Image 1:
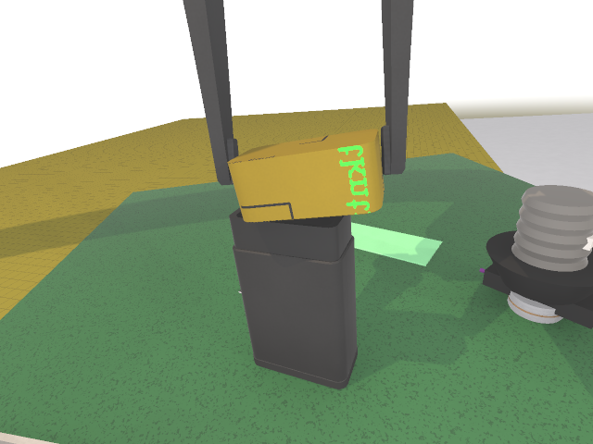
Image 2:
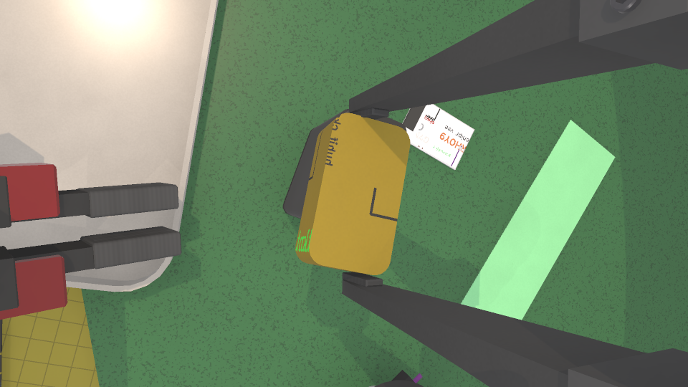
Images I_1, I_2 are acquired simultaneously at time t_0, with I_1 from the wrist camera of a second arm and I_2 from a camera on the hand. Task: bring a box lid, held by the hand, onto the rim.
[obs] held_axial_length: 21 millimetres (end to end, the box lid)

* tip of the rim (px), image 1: (289, 210)
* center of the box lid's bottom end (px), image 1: (314, 204)
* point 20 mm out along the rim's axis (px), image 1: (283, 160)
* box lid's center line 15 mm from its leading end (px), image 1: (306, 163)
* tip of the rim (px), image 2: (362, 171)
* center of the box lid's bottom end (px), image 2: (342, 199)
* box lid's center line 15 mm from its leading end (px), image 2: (355, 195)
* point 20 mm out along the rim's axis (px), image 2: (379, 168)
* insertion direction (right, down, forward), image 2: [-0.26, 0.00, 0.97]
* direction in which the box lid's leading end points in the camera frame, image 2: [-0.29, 0.11, 0.95]
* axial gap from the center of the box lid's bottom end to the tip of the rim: 6 mm
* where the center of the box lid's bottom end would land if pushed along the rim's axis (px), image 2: (338, 199)
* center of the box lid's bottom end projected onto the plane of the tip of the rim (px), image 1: (315, 218)

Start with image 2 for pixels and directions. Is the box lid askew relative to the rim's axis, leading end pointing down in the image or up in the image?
down

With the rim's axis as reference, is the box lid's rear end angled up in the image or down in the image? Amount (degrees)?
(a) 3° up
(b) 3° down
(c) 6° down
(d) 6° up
d

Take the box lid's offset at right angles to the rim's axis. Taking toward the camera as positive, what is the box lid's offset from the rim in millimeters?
9 mm

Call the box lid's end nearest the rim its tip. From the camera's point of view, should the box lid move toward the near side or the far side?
Toward the far side.

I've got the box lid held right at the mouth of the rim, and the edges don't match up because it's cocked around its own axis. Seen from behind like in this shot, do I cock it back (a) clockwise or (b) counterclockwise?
a

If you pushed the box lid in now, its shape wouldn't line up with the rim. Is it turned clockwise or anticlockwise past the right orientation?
It's turned anticlockwise past it.

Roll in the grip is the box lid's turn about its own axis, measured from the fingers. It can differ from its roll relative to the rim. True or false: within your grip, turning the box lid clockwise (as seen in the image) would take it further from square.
True

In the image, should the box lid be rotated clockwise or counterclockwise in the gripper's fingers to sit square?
counterclockwise

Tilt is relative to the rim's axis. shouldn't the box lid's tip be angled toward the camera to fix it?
no

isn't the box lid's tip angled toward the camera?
yes

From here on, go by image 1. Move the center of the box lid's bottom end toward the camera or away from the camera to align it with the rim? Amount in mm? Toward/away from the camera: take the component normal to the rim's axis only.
away, 10 mm

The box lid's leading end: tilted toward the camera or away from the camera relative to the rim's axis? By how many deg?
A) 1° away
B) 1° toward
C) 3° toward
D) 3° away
C

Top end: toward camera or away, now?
away
